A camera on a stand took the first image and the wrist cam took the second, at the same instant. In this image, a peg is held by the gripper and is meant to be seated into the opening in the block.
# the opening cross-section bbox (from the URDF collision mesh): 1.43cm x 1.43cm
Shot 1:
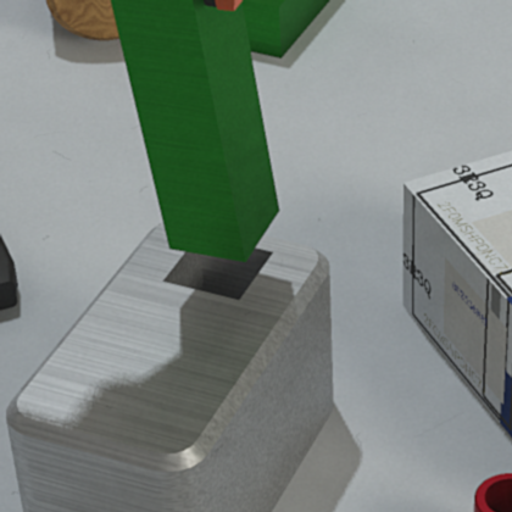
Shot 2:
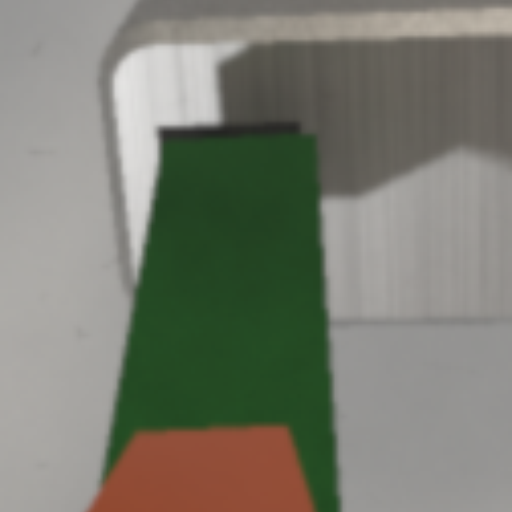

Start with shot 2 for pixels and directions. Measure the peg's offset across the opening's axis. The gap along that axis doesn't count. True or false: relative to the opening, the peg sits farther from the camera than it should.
False

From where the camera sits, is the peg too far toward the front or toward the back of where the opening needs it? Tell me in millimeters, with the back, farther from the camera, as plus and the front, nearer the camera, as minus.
-4 mm

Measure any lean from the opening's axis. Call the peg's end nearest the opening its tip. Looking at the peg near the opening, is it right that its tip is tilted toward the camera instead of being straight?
Yes

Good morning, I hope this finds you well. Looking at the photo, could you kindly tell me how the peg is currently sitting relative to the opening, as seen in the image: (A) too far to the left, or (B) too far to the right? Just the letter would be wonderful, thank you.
B

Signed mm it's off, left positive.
-1 mm

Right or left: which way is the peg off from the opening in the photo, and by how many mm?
Right, 1 mm

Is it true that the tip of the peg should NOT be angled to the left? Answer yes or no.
yes

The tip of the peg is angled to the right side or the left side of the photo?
It is angled to the left side.
